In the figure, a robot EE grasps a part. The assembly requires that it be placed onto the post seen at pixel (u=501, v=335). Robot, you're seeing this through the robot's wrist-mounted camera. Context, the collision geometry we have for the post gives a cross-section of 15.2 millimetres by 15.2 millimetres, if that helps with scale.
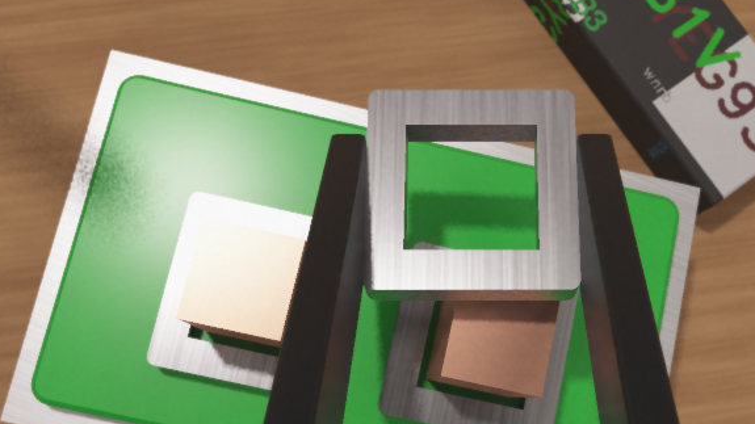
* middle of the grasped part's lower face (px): [471, 201]
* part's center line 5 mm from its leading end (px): [471, 189]
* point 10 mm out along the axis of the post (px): [511, 331]
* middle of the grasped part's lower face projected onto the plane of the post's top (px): [467, 207]
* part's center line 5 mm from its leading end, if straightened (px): [475, 194]
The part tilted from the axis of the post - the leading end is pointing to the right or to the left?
right
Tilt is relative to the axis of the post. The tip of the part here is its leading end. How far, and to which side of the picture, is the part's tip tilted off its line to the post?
6° to the right
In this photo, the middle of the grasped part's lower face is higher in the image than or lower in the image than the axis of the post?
higher
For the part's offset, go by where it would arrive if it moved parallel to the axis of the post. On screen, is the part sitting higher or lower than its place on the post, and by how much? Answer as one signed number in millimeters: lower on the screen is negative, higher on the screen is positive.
+19.2 mm
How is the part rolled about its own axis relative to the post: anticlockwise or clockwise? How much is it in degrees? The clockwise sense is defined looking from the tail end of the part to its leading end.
11° anticlockwise
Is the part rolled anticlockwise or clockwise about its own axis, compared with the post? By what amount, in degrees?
11° anticlockwise
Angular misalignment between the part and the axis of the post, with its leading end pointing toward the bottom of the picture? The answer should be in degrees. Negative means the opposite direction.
8
